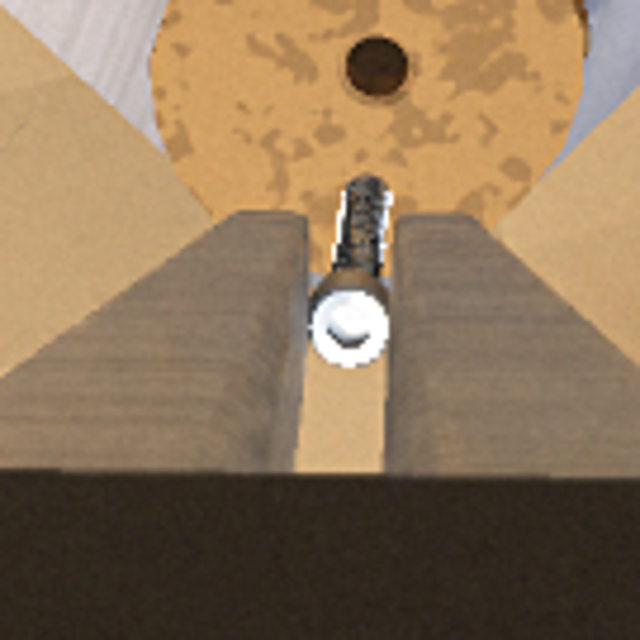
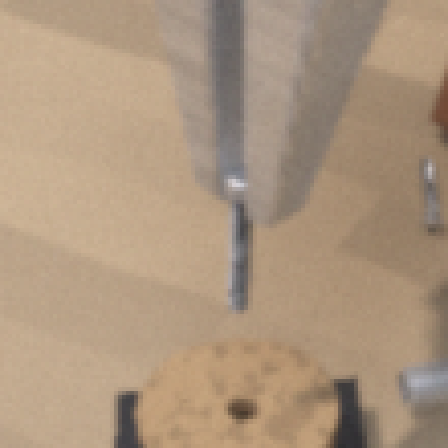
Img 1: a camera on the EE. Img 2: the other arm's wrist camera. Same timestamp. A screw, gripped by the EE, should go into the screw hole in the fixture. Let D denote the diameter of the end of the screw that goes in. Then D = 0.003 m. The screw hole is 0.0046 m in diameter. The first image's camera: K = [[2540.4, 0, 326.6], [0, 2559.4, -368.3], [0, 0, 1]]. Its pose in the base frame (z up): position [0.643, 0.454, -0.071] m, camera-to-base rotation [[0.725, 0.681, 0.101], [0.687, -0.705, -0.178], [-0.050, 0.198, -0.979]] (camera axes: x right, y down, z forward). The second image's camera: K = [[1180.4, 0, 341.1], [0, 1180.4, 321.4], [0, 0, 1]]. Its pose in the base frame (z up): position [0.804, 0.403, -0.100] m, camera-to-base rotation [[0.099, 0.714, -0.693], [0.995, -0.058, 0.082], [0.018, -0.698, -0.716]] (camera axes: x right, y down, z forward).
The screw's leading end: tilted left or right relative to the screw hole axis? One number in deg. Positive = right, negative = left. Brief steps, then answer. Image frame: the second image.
Leading end at (238, 306)
20 mm back along its center line: (242, 191)
If it were straight, that would be at (231, 198)
The difference has a component of 10.9 px right
At about 7.63 px/mm, that's 10.9 / 7.63 = 1.4 mm
Its back end leans asin(1.4 / 20) = 4° that way, so its leading end points left
=> -4
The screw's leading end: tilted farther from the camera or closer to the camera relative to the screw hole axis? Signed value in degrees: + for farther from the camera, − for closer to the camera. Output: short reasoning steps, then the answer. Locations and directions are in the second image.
If it were straight, the screw would be seen about 45° from end-on
It's seen about 50° from end-on
Its back end leans 50 - 45 = 5° farther from the camera, so its leading end points closer to the camera
=> -5
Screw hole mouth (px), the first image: (376, 69)
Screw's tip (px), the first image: (367, 195)
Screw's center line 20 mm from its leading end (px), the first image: (351, 310)
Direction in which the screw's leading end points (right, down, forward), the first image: [0.06, -0.09, 0.99]
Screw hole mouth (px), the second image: (243, 407)
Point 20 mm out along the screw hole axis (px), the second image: (237, 317)
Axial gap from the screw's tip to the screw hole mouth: 22.1 mm
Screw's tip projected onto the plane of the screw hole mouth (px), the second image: (244, 406)
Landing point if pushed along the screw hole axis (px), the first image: (378, 65)
